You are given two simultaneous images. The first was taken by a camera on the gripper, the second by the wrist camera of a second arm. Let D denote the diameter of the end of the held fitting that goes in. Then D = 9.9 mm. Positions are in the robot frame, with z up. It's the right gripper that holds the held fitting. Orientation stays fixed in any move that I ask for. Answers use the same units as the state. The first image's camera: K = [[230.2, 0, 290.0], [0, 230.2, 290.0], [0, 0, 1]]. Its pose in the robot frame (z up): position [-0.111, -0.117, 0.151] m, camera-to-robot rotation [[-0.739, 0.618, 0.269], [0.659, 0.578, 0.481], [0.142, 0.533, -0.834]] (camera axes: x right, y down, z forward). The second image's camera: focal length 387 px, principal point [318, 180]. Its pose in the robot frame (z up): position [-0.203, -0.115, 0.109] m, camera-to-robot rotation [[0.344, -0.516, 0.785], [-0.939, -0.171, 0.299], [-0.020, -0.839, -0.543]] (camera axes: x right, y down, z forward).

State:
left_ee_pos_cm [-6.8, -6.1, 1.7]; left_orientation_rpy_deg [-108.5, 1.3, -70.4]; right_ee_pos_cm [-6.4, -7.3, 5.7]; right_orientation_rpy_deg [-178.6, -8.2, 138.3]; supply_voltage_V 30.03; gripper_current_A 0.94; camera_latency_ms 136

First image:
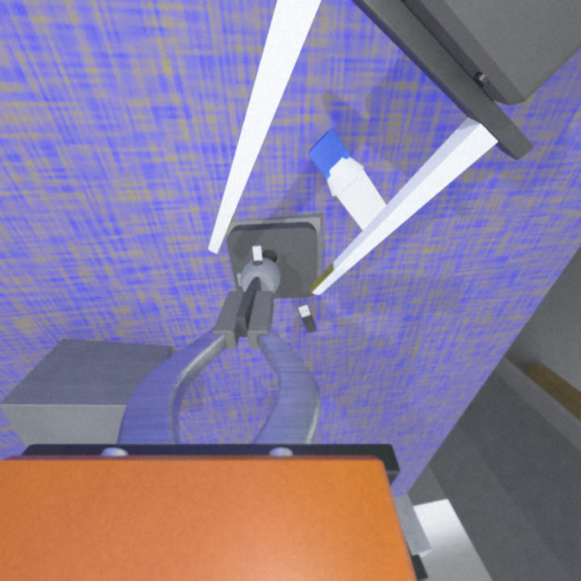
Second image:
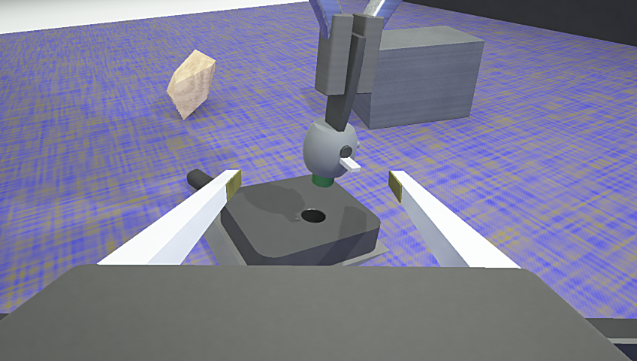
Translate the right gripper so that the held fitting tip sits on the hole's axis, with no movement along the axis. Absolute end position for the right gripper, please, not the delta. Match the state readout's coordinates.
[-6.3, -7.1, 5.7]
